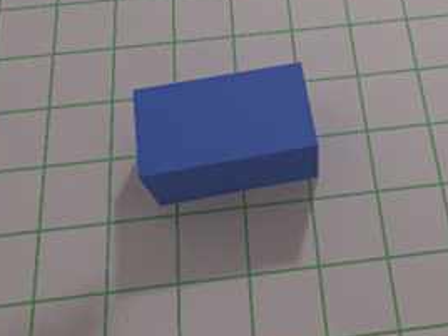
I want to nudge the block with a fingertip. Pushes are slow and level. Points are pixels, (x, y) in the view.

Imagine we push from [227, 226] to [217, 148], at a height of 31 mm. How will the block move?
It slides, and turns clockwise by about 20° (seen from above).
